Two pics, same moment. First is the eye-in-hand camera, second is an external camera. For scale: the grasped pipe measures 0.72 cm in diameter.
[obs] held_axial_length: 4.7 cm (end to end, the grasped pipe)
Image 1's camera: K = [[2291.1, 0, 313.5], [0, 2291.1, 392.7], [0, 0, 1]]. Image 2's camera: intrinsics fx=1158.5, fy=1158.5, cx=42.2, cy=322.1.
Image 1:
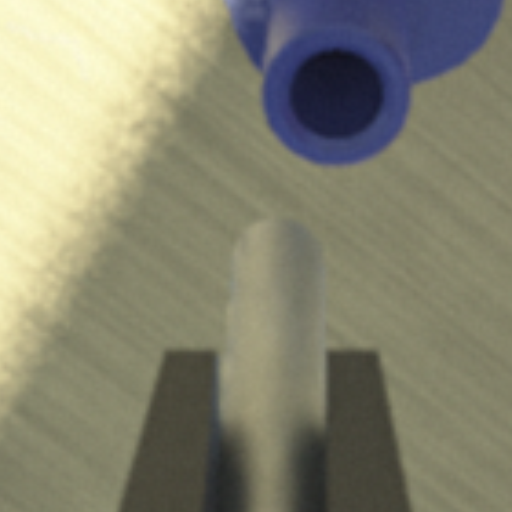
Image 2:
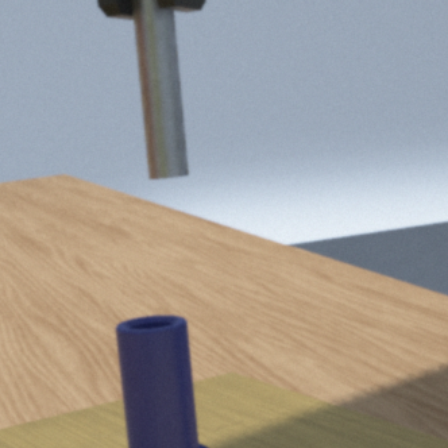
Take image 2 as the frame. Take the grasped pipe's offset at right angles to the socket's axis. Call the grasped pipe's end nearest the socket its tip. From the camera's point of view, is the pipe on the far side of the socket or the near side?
The far side
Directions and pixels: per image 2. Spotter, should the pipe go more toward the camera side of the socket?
Yes
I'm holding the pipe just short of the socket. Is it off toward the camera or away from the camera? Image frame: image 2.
It's off away from the camera.
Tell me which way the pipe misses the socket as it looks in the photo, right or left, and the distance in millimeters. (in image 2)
Right, 5.7 millimeters
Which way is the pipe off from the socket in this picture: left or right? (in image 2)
right
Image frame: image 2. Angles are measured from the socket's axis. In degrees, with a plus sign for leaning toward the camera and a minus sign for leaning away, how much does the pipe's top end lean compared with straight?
-3°
